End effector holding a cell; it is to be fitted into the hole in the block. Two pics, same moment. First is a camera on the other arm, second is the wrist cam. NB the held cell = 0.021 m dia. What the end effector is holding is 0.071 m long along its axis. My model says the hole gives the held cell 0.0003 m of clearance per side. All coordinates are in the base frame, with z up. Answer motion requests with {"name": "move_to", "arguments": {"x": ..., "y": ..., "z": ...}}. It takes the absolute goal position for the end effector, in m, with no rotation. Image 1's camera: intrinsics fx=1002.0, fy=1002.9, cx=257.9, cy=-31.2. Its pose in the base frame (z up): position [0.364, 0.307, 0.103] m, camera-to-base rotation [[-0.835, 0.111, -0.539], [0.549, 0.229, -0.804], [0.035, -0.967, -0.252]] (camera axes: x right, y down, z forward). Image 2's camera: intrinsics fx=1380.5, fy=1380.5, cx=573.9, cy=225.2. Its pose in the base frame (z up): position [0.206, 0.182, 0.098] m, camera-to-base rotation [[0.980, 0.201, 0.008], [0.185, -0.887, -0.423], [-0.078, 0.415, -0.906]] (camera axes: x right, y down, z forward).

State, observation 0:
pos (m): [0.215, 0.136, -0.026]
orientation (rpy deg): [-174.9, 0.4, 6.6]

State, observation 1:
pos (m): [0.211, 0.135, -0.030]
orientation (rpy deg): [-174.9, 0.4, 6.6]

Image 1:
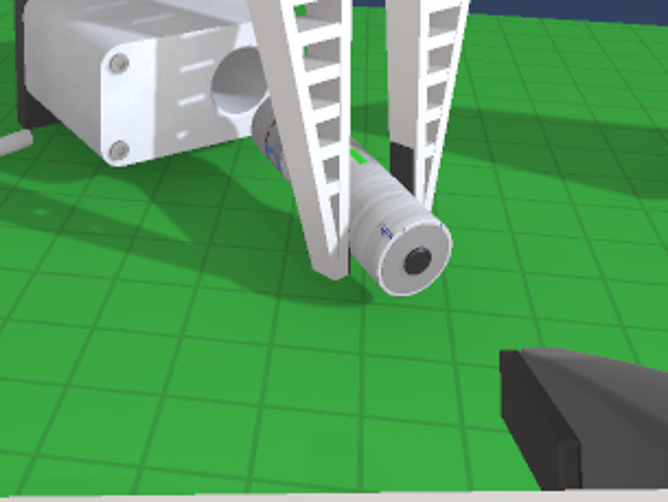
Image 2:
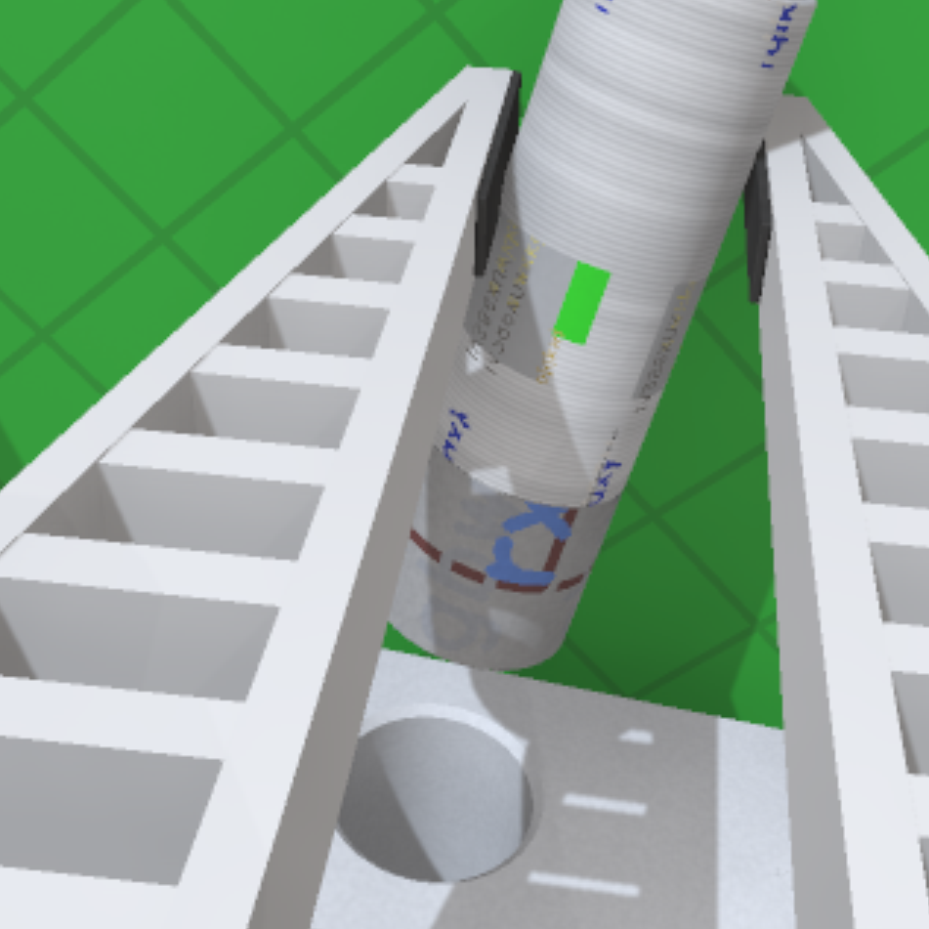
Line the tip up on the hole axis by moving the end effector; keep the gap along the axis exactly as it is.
{"name": "move_to", "arguments": {"x": 0.211, "y": 0.135, "z": -0.025}}
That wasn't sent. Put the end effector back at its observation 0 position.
{"name": "move_to", "arguments": {"x": 0.215, "y": 0.136, "z": -0.026}}
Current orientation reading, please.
[-174.9, 0.4, 6.6]
